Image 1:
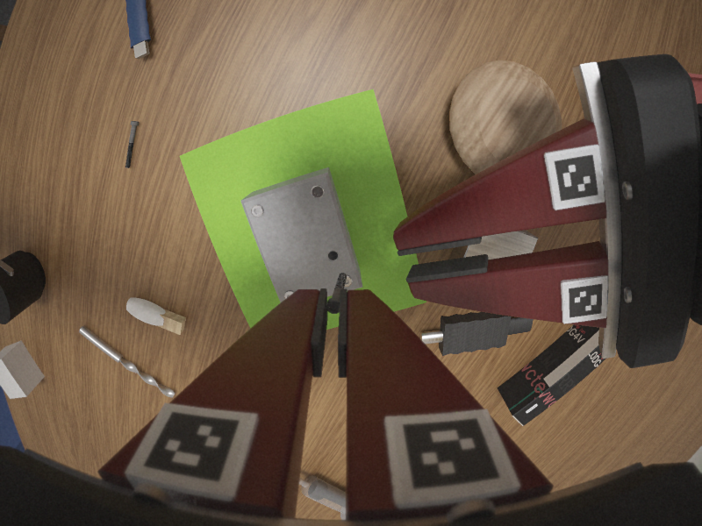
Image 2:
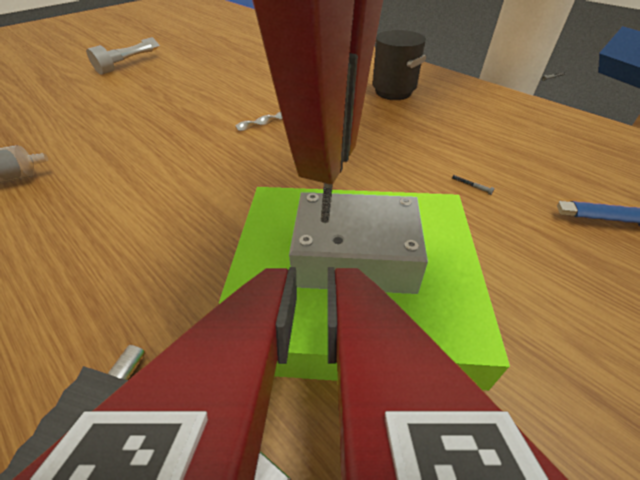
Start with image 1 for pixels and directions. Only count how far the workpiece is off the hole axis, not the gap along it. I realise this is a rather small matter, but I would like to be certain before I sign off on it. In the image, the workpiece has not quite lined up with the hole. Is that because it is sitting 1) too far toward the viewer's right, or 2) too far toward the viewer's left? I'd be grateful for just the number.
1
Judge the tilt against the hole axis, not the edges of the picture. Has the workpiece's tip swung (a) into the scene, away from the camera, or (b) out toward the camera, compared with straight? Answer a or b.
a
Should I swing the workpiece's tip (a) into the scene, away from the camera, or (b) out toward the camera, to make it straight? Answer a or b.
b
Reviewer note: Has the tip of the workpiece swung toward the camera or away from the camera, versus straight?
The tip has swung 2° away from the camera.
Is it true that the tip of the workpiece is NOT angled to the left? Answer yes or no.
yes
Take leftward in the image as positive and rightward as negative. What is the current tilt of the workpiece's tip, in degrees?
-7°
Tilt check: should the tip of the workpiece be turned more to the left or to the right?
left
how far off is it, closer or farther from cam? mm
farther, 4 mm
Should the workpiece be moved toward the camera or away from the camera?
toward the camera
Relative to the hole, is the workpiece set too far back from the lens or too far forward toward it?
Too far back from the lens, 4 mm.
